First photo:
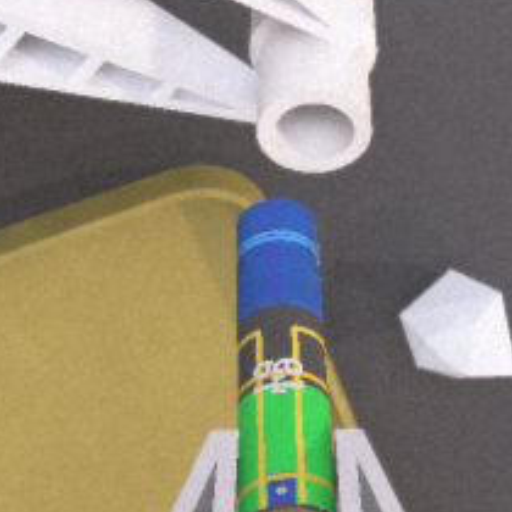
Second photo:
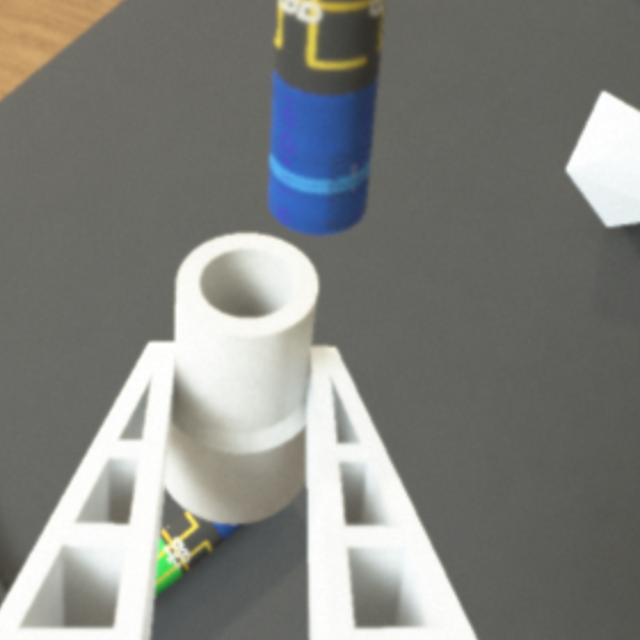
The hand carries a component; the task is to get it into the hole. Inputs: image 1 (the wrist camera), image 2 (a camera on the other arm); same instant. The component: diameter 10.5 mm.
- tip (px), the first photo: (276,223)
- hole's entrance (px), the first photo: (314,132)
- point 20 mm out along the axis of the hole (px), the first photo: (316,242)
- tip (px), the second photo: (317,205)
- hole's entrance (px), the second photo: (247,282)
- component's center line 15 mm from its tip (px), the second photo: (325,88)
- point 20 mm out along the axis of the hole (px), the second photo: (257,141)
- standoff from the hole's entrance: 12.6 mm
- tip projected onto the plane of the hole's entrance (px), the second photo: (308,291)
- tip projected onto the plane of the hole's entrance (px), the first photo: (277,156)

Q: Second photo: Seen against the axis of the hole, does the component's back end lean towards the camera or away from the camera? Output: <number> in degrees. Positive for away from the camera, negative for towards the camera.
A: 1

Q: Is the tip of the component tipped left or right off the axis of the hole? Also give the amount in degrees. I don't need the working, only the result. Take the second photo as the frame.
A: 2° right

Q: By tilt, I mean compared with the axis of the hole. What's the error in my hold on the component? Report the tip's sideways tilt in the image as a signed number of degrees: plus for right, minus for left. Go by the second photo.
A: 2°

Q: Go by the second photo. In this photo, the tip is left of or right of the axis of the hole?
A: right

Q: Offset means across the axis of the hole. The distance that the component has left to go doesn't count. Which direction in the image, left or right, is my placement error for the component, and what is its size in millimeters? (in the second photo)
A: Right, 6.9 mm

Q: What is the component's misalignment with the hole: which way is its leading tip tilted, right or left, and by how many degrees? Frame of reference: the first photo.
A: Left, 2 degrees

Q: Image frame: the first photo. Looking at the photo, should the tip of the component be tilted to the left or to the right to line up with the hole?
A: To the right.

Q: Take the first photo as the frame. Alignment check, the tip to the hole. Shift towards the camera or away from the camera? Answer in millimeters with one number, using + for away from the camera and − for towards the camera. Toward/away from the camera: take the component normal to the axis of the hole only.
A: -4.6

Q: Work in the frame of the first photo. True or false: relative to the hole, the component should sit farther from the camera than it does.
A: False
